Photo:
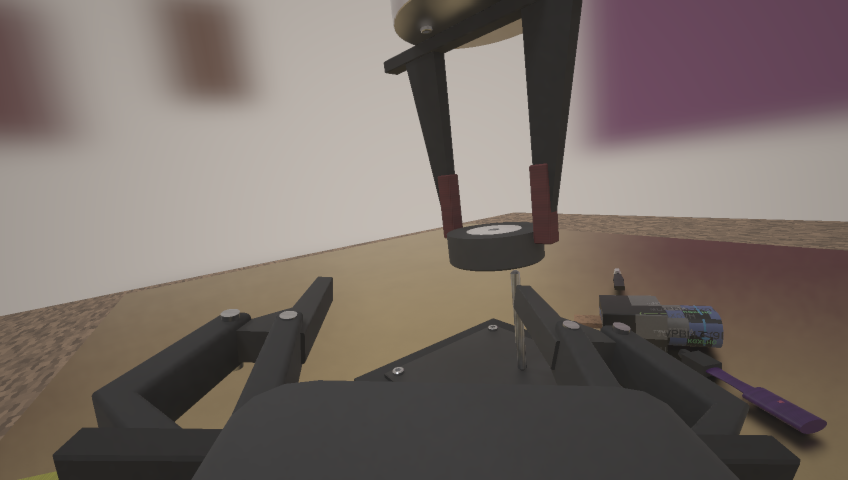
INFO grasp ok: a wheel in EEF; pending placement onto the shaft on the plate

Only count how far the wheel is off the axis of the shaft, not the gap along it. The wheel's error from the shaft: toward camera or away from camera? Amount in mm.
Toward camera, 3.4 mm.

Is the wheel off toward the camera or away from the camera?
toward the camera

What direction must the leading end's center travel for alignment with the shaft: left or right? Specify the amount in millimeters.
right, 8.0 mm

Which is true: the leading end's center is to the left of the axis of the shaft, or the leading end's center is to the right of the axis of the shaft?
left

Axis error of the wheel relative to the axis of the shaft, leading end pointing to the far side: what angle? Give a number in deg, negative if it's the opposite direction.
0

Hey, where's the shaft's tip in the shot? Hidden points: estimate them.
(514, 270)

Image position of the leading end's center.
(496, 259)

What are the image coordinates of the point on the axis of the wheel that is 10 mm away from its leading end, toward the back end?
(494, 237)

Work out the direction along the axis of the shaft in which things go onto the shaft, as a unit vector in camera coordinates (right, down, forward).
[0.11, 0.98, 0.16]

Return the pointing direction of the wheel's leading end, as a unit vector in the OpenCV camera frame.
[0.11, 0.98, 0.16]

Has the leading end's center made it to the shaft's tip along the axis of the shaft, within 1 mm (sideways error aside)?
no

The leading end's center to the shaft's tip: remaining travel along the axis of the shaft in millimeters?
7.0 mm

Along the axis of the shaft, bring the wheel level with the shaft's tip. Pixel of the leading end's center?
(497, 273)

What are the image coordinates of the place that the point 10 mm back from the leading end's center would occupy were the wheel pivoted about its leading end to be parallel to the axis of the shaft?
(494, 237)
